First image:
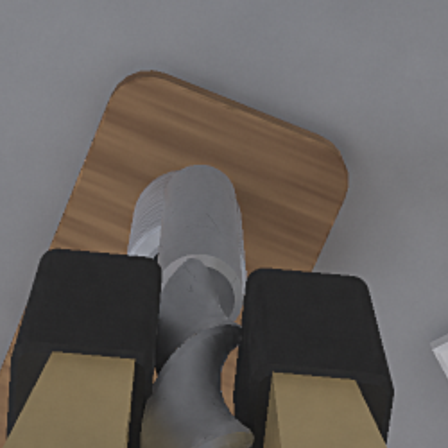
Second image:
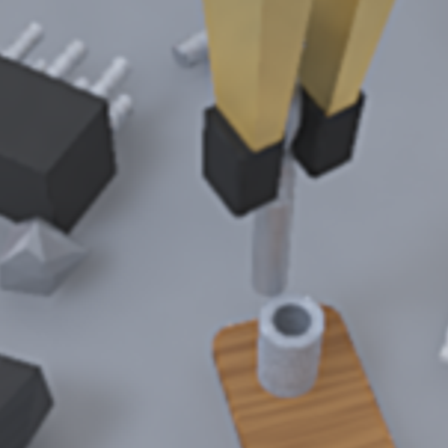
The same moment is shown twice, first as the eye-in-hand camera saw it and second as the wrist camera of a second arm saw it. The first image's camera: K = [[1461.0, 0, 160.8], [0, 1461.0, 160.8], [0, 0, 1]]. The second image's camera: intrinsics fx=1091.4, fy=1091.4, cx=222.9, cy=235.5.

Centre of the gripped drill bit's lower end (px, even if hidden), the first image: (199, 197)
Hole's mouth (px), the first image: (184, 280)
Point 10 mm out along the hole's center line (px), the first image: (183, 316)
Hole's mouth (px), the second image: (292, 318)
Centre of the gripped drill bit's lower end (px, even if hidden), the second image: (269, 284)
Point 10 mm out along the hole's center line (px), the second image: (294, 288)
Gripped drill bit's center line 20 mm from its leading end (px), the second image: (272, 220)
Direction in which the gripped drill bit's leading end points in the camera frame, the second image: [0.00, 0.59, 0.81]
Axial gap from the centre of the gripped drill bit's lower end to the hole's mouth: 0 mm
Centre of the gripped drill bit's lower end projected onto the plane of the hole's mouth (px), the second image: (269, 284)
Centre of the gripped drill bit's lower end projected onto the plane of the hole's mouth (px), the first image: (199, 197)

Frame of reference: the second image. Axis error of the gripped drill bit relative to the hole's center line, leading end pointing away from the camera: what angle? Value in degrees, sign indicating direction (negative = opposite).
0

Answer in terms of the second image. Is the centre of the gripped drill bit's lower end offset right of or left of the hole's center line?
Left

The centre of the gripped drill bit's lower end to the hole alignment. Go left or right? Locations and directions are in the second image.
Right

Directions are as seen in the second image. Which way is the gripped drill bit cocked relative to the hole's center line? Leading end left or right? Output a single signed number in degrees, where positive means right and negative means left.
0

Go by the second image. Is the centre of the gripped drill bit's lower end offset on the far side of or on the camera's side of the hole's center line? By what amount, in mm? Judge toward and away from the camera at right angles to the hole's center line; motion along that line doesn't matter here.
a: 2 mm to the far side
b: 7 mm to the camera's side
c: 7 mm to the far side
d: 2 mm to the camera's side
c

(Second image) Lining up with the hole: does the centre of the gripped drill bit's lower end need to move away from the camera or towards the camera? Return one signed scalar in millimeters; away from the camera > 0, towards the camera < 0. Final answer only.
-7
